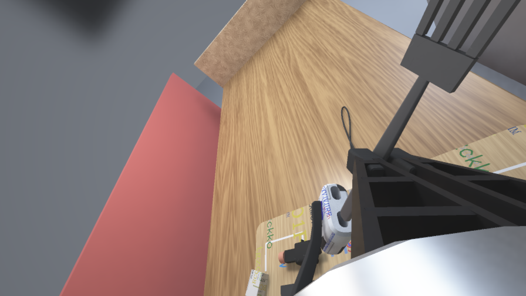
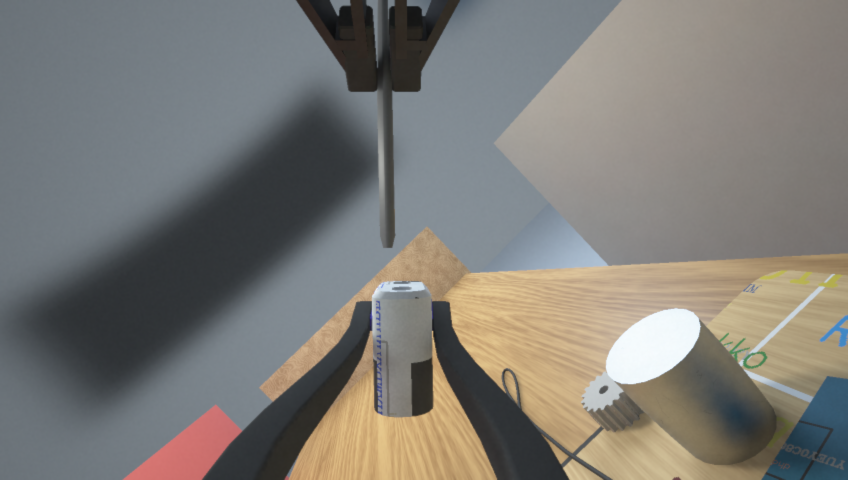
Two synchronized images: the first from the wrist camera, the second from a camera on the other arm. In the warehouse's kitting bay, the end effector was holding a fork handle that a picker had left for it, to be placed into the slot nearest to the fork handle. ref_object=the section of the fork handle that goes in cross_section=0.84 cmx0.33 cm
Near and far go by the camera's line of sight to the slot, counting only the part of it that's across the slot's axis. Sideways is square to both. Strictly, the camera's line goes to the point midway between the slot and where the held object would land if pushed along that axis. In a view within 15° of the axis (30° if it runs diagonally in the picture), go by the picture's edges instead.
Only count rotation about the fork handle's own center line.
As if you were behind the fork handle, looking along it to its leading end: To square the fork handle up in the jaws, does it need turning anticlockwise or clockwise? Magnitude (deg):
clockwise, 22 degrees

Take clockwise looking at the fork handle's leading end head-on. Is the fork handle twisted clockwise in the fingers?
yes

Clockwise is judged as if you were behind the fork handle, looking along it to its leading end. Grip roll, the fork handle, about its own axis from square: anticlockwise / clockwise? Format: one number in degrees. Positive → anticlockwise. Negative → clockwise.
22
